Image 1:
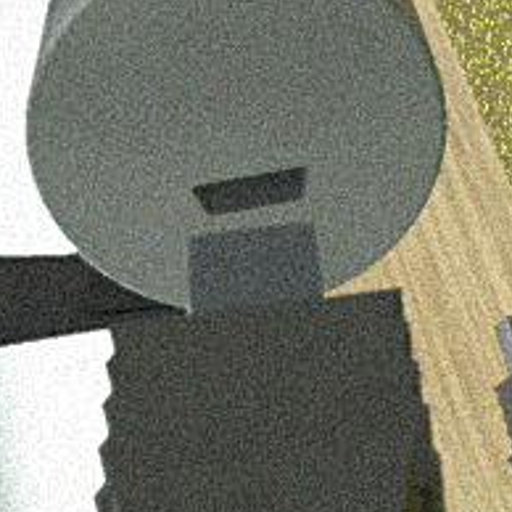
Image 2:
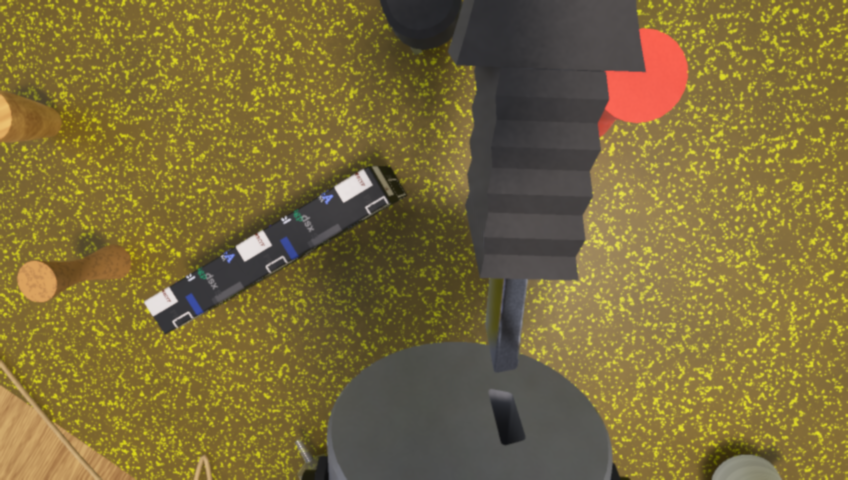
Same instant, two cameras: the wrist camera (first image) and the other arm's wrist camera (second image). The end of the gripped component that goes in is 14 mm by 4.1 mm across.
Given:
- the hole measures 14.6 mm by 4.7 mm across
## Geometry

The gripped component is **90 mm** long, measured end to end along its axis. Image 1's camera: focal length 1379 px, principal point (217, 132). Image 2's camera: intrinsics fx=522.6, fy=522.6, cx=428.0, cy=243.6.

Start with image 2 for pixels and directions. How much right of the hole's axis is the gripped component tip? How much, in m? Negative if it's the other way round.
-0.002
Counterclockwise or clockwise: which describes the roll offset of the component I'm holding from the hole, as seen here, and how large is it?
Clockwise, 3°.
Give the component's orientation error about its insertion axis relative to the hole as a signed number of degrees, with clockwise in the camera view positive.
3°
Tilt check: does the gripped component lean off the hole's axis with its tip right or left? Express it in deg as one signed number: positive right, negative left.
0
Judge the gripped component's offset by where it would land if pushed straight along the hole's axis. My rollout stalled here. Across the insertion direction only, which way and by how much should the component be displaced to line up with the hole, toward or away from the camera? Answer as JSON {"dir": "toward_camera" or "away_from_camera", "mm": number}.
{"dir": "away_from_camera", "mm": 1}
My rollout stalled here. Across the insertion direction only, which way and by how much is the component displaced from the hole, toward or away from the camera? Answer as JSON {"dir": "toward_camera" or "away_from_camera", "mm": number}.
{"dir": "toward_camera", "mm": 1}
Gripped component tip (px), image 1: (252, 242)
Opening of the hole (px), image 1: (254, 191)
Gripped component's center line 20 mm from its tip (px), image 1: (261, 355)
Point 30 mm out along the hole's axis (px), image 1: (266, 344)
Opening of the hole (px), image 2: (506, 415)
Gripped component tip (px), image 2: (500, 348)
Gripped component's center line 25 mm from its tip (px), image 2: (515, 211)
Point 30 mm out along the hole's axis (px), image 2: (524, 268)
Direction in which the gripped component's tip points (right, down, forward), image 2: [-0.04, 0.91, 0.40]
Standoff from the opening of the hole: 0.015 m
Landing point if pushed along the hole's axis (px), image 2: (493, 416)
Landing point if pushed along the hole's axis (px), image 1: (247, 174)
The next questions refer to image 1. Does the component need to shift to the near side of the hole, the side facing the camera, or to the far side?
far
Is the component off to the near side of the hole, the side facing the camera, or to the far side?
near
